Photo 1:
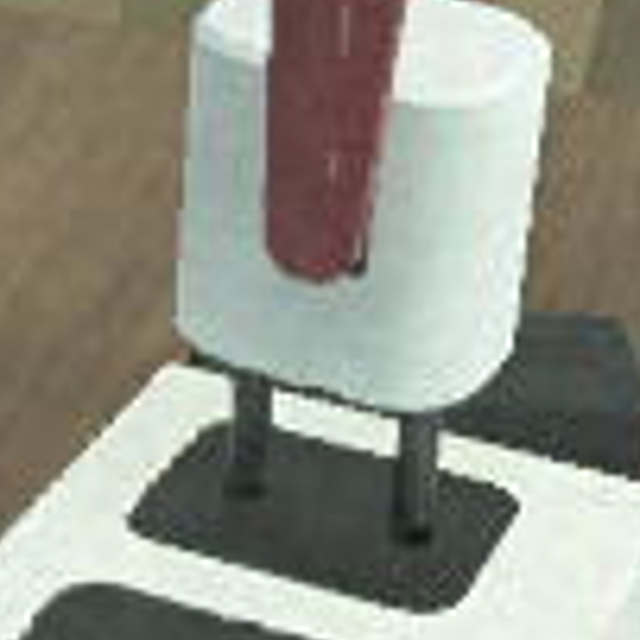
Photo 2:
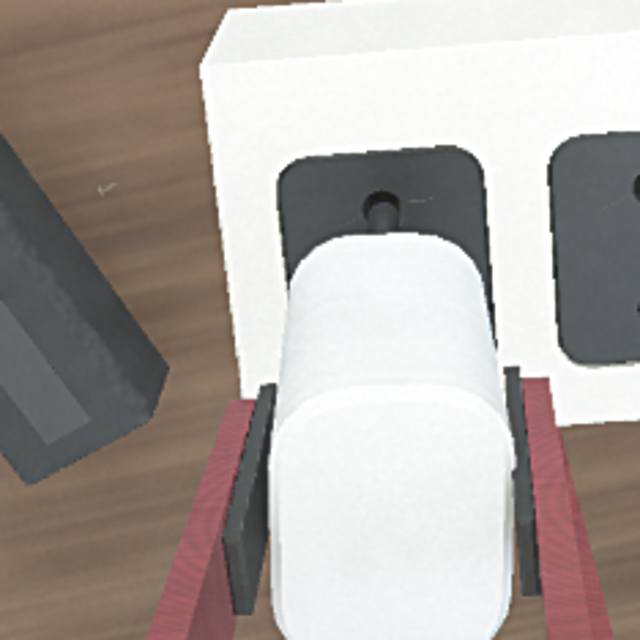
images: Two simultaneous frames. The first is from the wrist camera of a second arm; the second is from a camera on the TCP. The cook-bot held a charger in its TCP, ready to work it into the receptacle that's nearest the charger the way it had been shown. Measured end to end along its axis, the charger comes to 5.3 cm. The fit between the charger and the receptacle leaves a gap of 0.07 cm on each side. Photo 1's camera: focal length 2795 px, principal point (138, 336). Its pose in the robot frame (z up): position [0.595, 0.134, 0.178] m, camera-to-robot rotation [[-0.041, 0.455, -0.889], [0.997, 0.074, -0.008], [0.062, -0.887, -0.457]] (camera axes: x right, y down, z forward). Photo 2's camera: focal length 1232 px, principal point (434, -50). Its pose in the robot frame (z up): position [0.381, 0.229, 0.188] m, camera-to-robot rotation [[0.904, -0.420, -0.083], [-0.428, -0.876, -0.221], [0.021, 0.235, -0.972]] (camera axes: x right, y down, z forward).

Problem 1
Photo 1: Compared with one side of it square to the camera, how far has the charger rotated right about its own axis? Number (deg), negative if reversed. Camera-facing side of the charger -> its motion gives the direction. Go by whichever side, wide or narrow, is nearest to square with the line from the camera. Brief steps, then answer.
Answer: Across its tip, its midline runs from (229, 461) to (428, 525)
Square to the camera, that would run from (218, 482) to (437, 503)
So it's rolled about 22° left
Answer: -22
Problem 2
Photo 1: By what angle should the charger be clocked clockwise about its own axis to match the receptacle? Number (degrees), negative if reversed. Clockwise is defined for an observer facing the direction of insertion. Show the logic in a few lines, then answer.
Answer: Across its tip, its midline runs from (229, 461) to (428, 525)
Matched to the receptacle, that would run from (225, 465) to (432, 520)
So it's rolled about 5° clockwise
Answer: -5
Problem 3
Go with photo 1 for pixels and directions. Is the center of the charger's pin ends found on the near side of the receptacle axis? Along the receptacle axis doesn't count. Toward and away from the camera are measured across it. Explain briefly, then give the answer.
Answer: Photo 1: tip at (327, 493), receptacle at (324, 510)
Photo 2: tip at (383, 277), receptacle at (388, 270)
Let g be the gap along the axis, d the offset away from photo 1's camera, and s the offset to the right in photo 1
s ≈ 0.1 mm
In photo 1 it looks 1.9 mm out along the axis: 0.86 g + 0.51 d = 1.9
In photo 2 it looks -0.6 mm across the axis (right is positive): -0.92 d - 0.4 s = -0.6
Solving: g = 1.8 mm, d = 0.6 mm
Answer: No
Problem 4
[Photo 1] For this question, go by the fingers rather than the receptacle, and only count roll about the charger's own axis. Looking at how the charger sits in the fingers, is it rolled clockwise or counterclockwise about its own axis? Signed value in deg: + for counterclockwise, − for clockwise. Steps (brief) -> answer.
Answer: Across its tip, its midline runs from (229, 461) to (428, 525)
Square in the fingers, that would run from (225, 466) to (432, 520)
So it's rolled about 6° clockwise
Answer: -6
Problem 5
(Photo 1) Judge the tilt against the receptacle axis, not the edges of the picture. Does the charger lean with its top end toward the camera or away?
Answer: toward
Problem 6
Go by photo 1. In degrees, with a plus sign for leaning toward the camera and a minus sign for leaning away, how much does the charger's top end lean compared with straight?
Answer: +2°
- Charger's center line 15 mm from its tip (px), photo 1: (339, 369)
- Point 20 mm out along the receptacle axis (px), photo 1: (342, 342)
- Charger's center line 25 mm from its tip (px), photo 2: (387, 377)
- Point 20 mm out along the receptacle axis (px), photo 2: (385, 346)
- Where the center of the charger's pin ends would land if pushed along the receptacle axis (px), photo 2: (383, 271)
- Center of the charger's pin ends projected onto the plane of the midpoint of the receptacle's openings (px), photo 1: (326, 508)
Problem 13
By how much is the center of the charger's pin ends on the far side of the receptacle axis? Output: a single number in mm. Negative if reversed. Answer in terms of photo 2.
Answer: 0.1
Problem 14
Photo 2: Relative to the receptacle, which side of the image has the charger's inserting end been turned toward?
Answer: Left
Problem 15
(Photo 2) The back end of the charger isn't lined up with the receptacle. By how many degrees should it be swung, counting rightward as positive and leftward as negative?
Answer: -2°
